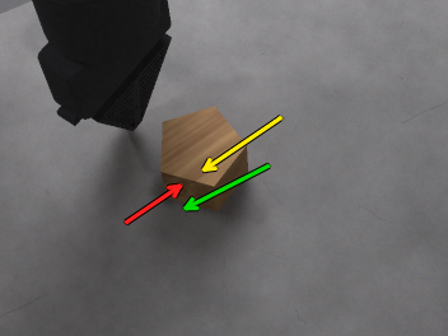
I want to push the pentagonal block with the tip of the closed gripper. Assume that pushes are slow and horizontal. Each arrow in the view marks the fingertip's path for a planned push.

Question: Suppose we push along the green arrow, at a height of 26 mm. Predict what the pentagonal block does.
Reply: It slides, and turns clockwise by about 20° (seen from above).
